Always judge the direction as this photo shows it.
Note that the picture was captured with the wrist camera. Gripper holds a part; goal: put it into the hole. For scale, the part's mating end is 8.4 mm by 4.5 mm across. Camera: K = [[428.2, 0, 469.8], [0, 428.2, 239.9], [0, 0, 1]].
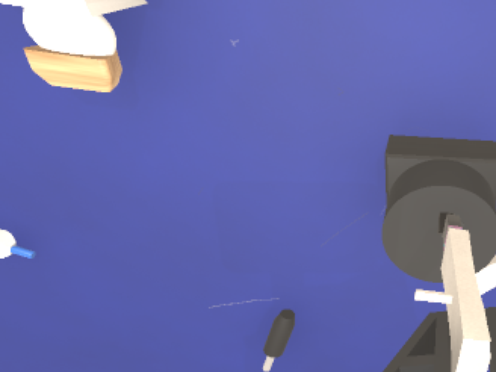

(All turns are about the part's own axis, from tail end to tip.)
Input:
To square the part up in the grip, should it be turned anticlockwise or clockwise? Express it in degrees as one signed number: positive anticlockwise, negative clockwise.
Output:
+15
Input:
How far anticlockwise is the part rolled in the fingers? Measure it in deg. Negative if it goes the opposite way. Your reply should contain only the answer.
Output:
-15
